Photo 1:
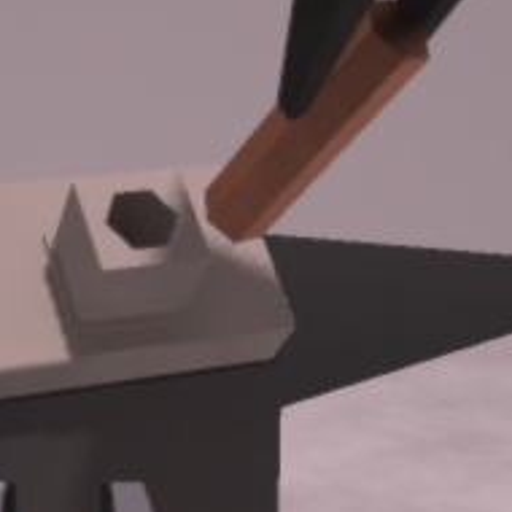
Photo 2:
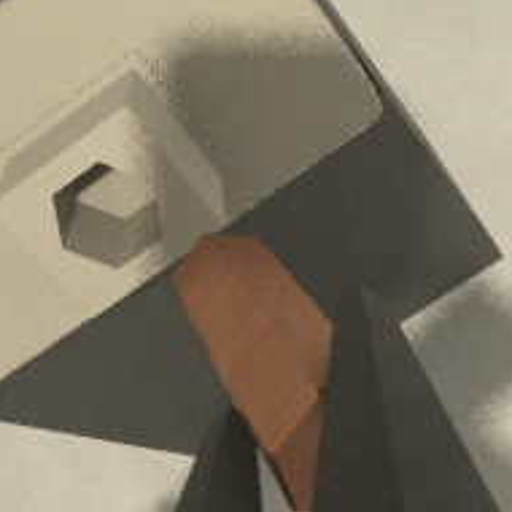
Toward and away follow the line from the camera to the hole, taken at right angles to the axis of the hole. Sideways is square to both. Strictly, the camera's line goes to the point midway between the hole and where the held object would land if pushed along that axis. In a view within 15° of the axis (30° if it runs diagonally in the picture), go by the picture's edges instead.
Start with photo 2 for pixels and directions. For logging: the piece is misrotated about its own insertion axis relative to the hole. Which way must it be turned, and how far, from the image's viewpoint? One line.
clockwise 14 degrees

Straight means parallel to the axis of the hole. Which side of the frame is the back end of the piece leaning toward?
Right

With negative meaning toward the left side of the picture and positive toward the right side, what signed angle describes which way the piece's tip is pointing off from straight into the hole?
-11°

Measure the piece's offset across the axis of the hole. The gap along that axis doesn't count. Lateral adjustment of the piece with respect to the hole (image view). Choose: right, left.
Left

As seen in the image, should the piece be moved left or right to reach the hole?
Left

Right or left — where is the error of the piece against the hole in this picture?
Right

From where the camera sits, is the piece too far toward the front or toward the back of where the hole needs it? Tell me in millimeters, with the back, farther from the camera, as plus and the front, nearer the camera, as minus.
+2 mm

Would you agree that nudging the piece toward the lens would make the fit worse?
No

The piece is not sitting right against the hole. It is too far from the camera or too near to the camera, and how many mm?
Too far from the camera, by 2 mm.

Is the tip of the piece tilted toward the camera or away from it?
away

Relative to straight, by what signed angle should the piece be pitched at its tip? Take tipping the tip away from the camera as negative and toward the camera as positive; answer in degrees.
+7°
